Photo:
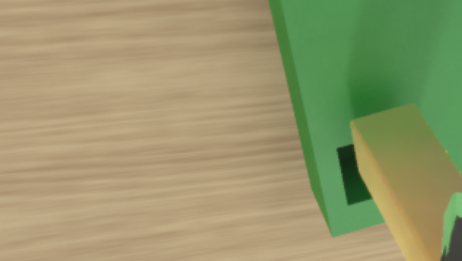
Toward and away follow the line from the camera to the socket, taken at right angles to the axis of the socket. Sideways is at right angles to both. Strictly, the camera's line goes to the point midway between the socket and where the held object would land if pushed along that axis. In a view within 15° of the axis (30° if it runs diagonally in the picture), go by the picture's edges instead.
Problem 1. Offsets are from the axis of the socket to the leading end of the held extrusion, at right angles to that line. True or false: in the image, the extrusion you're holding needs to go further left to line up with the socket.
True
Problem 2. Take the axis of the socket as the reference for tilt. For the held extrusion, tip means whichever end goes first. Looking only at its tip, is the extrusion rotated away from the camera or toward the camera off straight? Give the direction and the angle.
Toward the camera, 3°
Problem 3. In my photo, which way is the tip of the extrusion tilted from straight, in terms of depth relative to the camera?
Toward the camera
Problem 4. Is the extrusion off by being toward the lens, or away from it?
Toward the lens, 10.7 mm.
